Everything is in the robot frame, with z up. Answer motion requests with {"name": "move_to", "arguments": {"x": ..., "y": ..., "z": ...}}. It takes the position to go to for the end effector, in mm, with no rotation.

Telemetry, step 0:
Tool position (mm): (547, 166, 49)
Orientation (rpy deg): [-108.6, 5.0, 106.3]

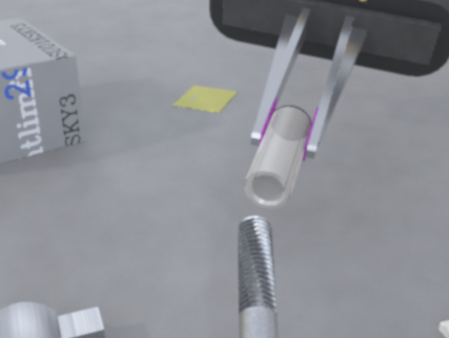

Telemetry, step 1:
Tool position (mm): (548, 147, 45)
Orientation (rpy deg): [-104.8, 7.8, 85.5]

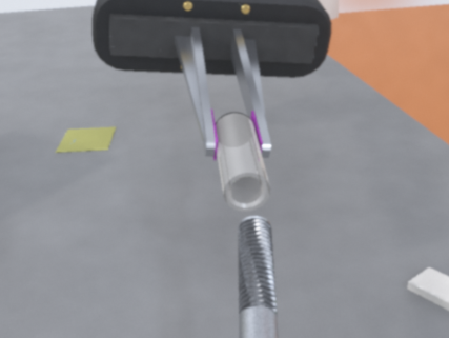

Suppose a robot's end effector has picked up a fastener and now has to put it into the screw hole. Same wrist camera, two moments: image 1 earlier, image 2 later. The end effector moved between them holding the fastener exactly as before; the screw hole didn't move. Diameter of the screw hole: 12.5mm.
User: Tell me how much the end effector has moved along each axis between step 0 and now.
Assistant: (1, -19, -4)

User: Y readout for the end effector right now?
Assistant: 147

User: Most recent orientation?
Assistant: [-104.8, 7.8, 85.5]

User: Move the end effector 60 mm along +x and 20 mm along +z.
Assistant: {"name": "move_to", "arguments": {"x": 608, "y": 147, "z": 65}}
